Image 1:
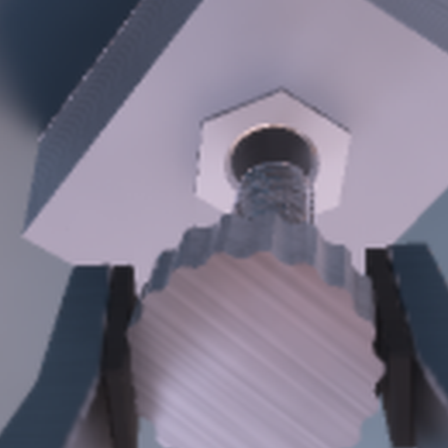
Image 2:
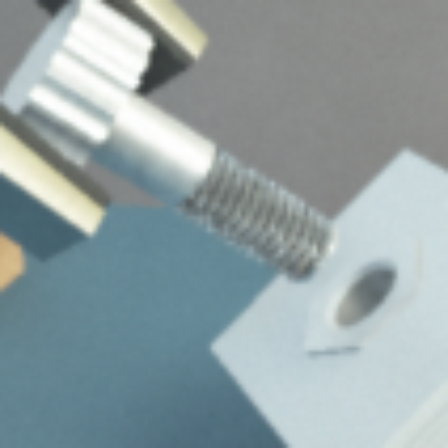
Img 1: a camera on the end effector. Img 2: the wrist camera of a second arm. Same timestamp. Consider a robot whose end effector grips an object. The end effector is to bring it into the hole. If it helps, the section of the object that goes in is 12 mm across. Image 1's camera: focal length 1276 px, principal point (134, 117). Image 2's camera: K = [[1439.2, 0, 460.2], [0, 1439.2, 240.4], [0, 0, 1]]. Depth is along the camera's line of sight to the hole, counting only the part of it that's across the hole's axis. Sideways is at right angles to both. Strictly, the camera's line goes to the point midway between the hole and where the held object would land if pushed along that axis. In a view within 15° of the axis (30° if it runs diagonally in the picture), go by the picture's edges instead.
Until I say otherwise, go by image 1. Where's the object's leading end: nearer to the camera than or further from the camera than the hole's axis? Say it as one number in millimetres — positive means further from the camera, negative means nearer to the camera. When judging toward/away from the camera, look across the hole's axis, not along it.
-0.8
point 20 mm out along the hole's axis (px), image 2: (281, 213)
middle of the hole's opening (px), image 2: (361, 293)
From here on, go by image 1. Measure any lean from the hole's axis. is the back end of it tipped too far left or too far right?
left
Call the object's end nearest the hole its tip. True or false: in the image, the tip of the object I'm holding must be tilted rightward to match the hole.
False
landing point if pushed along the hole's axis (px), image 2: (357, 294)
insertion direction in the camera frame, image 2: [0.59, 0.65, 0.48]
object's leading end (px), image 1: (275, 196)
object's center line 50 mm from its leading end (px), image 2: (43, 82)
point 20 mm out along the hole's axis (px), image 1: (280, 238)
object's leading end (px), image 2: (317, 254)
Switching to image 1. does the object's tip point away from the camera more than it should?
yes
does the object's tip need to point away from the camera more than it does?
no
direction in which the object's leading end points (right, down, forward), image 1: [0.16, -0.31, 0.94]
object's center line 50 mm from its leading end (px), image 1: (252, 360)
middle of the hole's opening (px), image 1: (271, 165)
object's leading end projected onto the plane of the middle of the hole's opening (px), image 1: (271, 161)
